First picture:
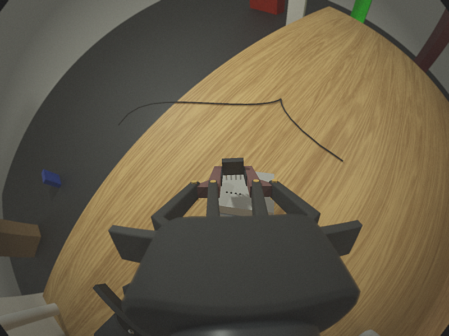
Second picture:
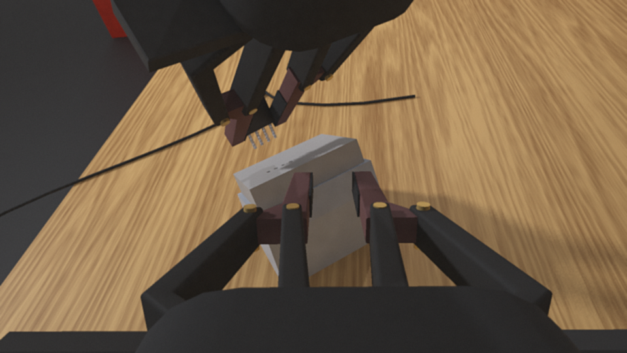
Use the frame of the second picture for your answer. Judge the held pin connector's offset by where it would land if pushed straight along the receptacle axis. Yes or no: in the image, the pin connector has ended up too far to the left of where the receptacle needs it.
Yes
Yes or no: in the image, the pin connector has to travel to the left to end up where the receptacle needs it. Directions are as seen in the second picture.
No
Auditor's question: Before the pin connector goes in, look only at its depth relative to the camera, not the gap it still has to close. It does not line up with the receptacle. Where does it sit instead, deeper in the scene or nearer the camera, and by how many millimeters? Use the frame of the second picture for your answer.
Deeper in the scene, 6 mm
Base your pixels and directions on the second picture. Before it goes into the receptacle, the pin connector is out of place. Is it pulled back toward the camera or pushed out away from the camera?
Pushed out
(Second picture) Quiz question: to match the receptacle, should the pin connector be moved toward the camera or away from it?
Toward it
